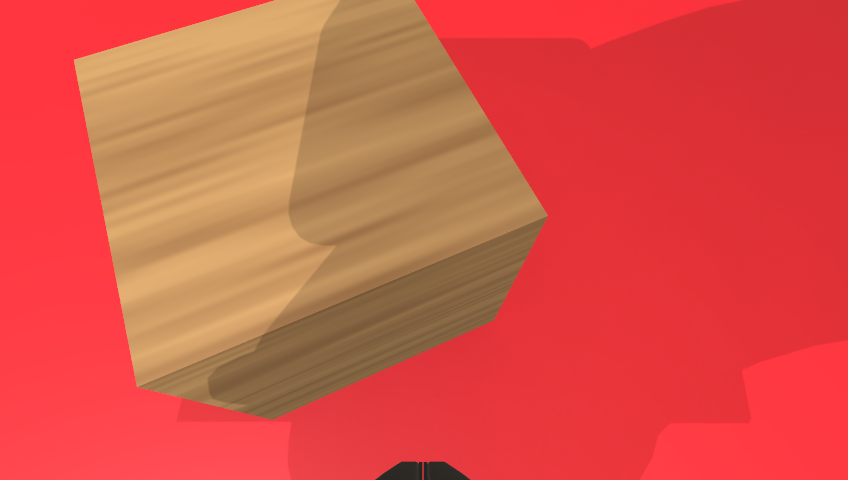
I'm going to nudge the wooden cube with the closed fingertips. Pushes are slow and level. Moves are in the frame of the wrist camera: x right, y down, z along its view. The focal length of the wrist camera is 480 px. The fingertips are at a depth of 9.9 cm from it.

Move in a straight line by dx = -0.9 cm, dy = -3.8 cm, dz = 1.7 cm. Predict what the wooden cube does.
It slides, and turns counterclockwise by about 10° (seen from above).
